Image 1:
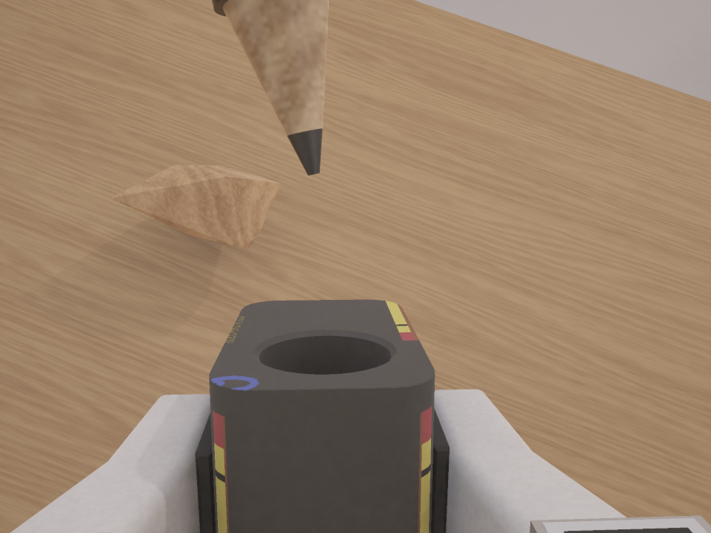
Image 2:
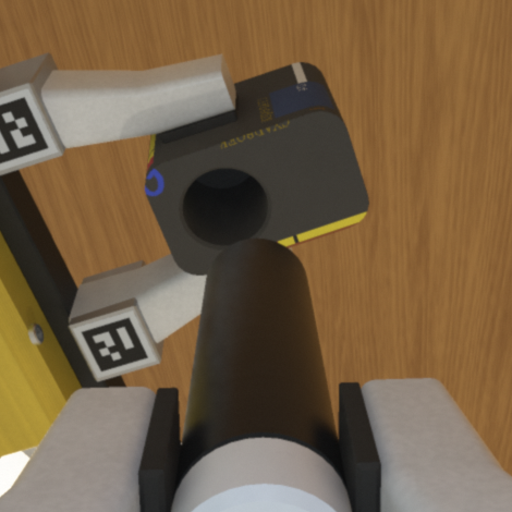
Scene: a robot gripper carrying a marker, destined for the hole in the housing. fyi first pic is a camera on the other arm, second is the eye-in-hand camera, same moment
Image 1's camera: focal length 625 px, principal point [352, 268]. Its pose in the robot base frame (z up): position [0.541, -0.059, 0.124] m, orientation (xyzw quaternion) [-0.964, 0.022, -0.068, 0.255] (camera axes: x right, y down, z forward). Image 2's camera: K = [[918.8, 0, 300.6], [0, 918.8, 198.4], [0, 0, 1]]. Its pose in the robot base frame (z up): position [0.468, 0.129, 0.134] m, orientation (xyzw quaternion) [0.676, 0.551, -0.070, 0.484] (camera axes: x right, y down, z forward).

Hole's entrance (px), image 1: [325, 349]
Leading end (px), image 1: [313, 174]
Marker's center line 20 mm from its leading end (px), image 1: [282, 27]
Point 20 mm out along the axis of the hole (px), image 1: [324, 205]
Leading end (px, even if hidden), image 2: [256, 246]
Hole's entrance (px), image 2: [225, 209]
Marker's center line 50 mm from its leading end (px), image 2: [258, 350]
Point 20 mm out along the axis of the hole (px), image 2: [229, 252]
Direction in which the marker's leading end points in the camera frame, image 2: [-0.05, -0.23, 0.97]
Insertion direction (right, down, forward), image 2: [-0.11, -0.41, 0.90]
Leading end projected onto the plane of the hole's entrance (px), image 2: [248, 194]
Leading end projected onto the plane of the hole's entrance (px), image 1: [315, 337]

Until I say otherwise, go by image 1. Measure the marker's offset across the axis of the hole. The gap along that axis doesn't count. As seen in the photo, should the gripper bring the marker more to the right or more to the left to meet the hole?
It should bring it more to the right.

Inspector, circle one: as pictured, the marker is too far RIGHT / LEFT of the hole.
Left

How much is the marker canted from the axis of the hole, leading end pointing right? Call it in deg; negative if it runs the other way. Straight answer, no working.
12

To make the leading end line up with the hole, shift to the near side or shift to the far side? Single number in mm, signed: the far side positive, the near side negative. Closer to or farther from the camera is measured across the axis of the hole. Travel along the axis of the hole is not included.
-5.7

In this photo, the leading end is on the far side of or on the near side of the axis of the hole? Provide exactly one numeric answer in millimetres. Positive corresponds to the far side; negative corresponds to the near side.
5.7

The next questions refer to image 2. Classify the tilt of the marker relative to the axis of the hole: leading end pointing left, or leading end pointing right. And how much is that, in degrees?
Right, 2°

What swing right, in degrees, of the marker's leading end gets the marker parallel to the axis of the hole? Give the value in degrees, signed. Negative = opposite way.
-2
